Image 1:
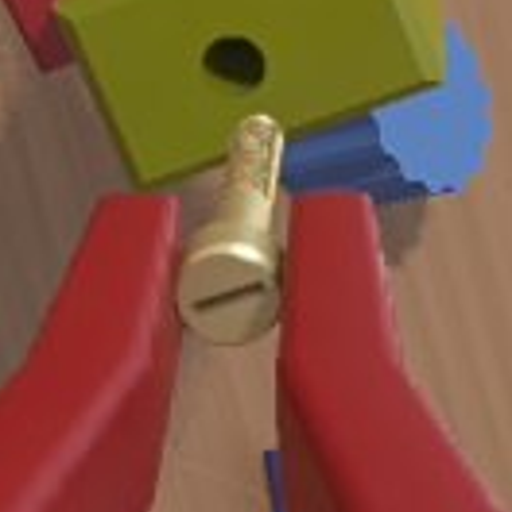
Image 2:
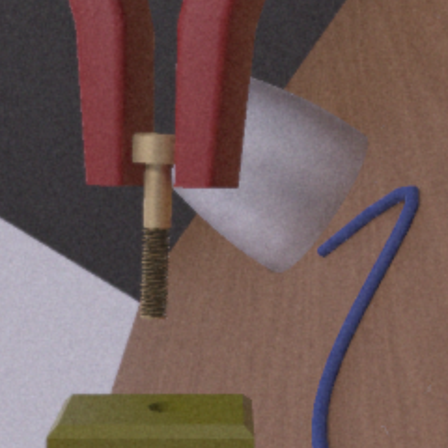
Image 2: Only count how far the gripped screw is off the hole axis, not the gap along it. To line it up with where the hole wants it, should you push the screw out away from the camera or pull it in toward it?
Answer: Pull in

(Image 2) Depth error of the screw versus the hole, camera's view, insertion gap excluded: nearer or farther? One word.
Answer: farther

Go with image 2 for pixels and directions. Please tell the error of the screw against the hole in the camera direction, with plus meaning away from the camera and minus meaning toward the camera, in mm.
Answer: +2.6 mm

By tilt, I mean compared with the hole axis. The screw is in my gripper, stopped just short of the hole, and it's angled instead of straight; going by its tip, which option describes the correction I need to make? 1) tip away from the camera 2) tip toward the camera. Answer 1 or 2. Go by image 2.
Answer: 1

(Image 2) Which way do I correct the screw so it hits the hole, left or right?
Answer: right

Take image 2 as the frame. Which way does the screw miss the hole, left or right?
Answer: left

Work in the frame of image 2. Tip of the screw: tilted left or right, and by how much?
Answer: Left by 2.9°

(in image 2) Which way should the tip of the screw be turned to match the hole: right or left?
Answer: Right
